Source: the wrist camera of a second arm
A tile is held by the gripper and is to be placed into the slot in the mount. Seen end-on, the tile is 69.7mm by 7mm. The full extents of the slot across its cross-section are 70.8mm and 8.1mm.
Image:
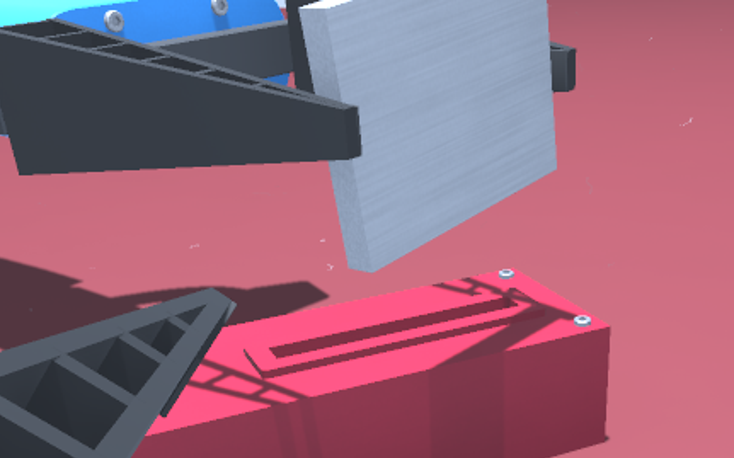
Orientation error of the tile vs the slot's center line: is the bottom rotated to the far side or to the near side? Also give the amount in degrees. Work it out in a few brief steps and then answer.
Bottom at (461, 215)
30 mm back along its center line: (445, 78)
If it were straight, that would be at (456, 76)
The difference has a component of 1.1 px to the near side
At about 0.82 px/mm, that's 1.1 / 0.82 = 1.3 mm
Its rear end leans asin(1.3 / 30) = 2° that way, so its bottom points to the far side
=> 2 degrees to the far side

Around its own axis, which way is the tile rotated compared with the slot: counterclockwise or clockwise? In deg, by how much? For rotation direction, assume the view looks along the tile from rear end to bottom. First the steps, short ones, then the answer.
Across its bottom, its midline runs from (449, 213) to (473, 216)
Matched to the slot, that would run from (454, 211) to (467, 219)
So it's rolled about 26° counterclockwise
=> 26 degrees counterclockwise

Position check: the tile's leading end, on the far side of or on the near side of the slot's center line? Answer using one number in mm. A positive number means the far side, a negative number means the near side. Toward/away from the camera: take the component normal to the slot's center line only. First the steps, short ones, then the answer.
Bottom at (461, 215), slot at (398, 326)
Gap along the axis ≈ 35.4 mm
Pushed straight in, it lands at (466, 355)
Its miss has a component of 33.2 px to the near side
Scale that way ≈ 1.51 px/mm
Offset = 33.2 / 1.51 = 22.0 mm
=> -22.0

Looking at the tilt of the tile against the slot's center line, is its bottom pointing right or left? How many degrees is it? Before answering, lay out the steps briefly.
Bottom at (461, 215)
30 mm back along its center line: (445, 78)
If it were straight, that would be at (456, 76)
The difference has a component of 11.8 px left
At about 4.63 px/mm, that's 11.8 / 4.63 = 2.5 mm
Its rear end leans asin(2.5 / 30) = 5° that way, so its bottom points right
=> 5 degrees right

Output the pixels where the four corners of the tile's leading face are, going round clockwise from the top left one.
(348, 268), (534, 166), (557, 169), (372, 273)

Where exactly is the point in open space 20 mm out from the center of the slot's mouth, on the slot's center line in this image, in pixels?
(393, 253)
